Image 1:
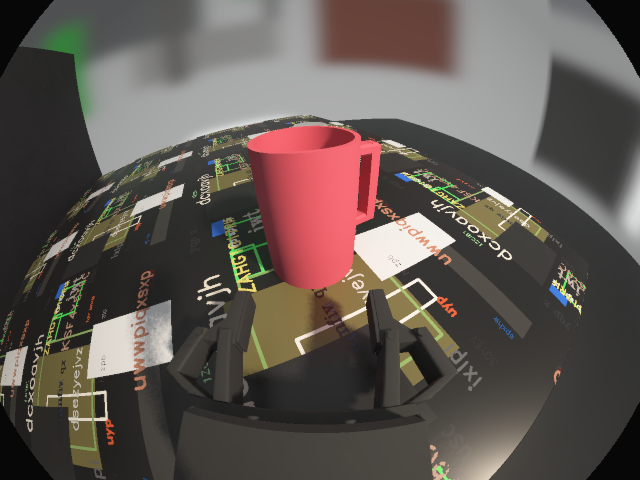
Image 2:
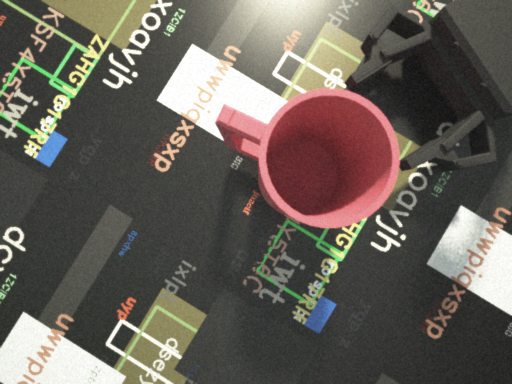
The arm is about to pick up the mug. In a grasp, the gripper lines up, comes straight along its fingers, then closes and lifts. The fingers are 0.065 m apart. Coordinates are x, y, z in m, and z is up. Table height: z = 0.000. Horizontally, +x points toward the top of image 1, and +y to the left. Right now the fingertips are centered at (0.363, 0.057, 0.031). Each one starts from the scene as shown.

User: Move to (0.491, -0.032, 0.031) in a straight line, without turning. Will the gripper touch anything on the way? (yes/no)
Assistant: yes

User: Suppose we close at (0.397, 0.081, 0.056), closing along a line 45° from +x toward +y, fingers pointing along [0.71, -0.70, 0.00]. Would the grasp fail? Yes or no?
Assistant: Yes

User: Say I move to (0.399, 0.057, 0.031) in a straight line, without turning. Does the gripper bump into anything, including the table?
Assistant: No.

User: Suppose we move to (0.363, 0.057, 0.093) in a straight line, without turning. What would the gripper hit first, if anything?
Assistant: Nothing
